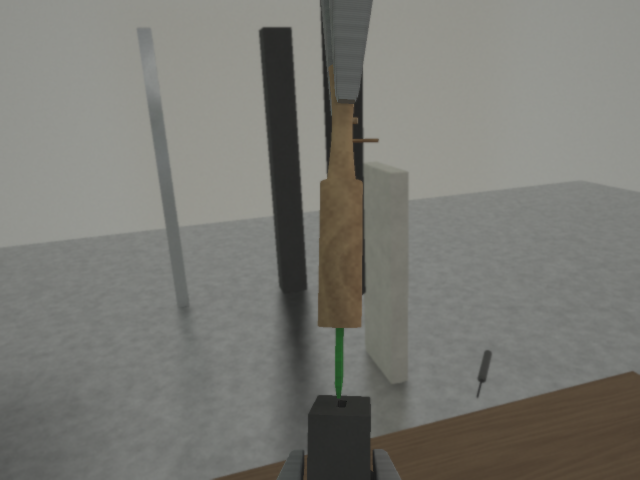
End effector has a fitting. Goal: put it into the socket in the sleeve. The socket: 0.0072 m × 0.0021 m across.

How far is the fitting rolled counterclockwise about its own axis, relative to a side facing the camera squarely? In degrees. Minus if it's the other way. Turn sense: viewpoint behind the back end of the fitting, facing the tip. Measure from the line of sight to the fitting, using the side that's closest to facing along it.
-3
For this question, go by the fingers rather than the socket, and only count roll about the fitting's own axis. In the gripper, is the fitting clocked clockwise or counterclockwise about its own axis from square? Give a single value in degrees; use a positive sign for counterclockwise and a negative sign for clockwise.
-9
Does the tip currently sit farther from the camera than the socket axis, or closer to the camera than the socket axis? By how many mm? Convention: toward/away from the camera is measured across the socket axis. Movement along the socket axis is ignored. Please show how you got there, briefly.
Tip at (338, 396), socket at (341, 403)
Gap along the axis ≈ 1.5 mm
Pushed straight in, it lands at (338, 403)
Its miss has a component of 0.1 px closer to the camera
Scale that way ≈ 1.0 px/mm
Offset = 0.1 / 1.0 = 0.1 mm
=> 0.1 mm closer
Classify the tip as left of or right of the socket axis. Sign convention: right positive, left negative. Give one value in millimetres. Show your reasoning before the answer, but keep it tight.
Tip at (338, 396), socket at (341, 403)
Gap along the axis ≈ 1.5 mm
Pushed straight in, it lands at (338, 403)
Its miss has a component of 3.0 px left
Scale that way ≈ 4.35 px/mm
Offset = 3.0 / 4.35 = 0.7 mm
=> -0.7
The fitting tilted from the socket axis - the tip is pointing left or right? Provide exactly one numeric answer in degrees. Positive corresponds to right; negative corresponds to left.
0
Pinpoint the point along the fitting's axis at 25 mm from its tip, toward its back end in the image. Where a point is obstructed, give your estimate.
(340, 287)
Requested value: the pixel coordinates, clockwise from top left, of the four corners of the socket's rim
(338, 400), (347, 400), (345, 407), (336, 407)
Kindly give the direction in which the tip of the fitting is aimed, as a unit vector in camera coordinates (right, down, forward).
[-0.02, 0.99, -0.11]
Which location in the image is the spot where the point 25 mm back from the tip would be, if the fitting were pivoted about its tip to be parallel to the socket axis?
(340, 287)
